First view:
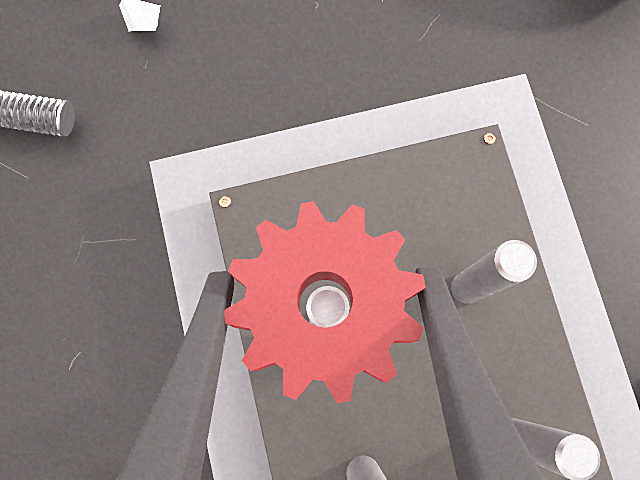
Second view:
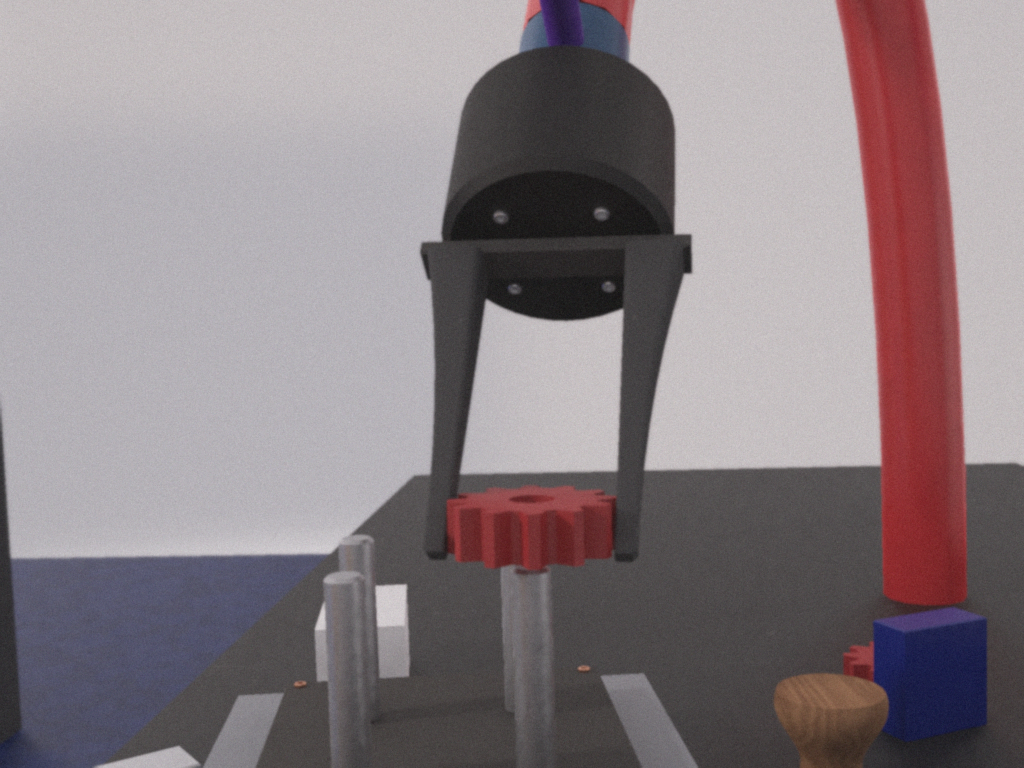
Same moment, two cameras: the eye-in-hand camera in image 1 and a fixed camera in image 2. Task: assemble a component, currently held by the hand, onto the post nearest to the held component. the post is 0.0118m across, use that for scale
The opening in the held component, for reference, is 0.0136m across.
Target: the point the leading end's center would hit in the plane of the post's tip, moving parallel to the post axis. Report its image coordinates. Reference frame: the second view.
(533, 566)

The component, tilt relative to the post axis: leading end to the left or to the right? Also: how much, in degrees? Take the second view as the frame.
Left, 1°

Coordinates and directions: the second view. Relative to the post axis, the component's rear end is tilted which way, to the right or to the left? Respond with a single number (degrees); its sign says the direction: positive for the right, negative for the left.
1

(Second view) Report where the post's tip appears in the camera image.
(530, 566)

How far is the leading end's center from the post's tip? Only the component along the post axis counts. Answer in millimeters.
5 mm

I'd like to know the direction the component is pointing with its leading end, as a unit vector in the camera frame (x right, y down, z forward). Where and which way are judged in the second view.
[0.02, 1.00, 0.08]

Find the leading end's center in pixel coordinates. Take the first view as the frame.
(324, 305)

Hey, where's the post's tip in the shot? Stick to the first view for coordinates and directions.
(328, 307)

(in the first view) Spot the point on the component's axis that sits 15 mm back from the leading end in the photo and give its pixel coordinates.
(324, 299)

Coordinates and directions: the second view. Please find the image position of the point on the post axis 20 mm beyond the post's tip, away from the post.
(528, 498)

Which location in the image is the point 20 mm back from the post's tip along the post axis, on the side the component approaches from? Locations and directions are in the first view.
(329, 299)

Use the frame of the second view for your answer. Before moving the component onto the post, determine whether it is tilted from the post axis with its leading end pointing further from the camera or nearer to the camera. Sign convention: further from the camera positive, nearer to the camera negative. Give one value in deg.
0

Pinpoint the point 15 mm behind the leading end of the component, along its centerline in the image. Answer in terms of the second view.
(531, 499)

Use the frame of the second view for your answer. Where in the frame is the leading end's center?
(532, 550)

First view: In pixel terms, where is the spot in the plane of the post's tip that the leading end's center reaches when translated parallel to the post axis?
(324, 306)
